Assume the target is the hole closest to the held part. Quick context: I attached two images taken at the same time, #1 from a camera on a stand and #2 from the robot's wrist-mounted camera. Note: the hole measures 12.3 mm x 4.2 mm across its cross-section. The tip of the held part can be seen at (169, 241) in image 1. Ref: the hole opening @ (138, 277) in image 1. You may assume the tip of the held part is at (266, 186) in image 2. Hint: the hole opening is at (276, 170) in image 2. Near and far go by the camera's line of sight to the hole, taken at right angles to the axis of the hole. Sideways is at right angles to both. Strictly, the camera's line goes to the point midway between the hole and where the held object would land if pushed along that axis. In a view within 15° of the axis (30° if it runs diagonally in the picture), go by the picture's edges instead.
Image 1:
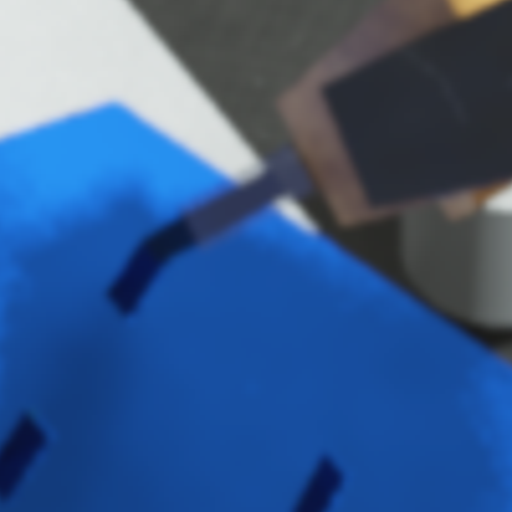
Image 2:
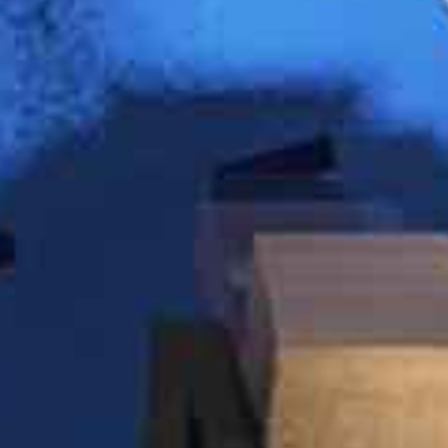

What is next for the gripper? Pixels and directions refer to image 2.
Turn the held part 18 degrees anticlockwise, as seen from its rear end. Move the held part 2 mm to the right and 3 mm further from the camera. Then slide it straight in.
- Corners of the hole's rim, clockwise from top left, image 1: (147, 236), (168, 261), (129, 320), (107, 294)
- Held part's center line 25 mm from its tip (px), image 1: (323, 157)
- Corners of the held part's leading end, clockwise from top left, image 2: (224, 174), (310, 174), (307, 199), (222, 199)
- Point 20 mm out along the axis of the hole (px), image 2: (322, 249)
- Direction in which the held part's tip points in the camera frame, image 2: [0.01, -0.44, 0.90]
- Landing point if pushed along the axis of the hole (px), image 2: (247, 152)
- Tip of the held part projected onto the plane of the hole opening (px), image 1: (114, 271)
